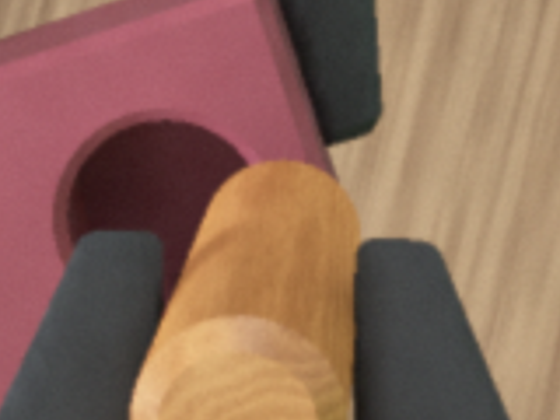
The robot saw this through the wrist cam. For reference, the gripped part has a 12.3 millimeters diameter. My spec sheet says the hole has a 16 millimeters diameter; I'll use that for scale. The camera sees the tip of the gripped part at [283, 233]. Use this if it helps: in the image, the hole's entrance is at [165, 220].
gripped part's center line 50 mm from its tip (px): [240, 415]
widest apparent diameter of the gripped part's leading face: 115 px
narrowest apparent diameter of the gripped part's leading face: 112 px
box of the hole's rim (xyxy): [66, 122, 265, 316]
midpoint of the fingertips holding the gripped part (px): [258, 281]
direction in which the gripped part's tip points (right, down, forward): [0.04, -0.24, 0.97]

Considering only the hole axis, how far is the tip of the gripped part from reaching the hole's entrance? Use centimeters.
Hard to tell when looking along the axis: probably 0 to 1.8 cm. A look from the side would help.
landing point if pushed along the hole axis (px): [283, 225]

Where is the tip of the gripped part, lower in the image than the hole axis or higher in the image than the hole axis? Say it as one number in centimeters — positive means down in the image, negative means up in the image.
0.0

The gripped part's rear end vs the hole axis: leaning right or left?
left

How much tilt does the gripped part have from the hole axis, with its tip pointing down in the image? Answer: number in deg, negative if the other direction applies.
1

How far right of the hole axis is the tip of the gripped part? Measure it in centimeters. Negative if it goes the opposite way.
0.9

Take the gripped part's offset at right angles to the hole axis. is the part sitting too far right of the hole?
yes
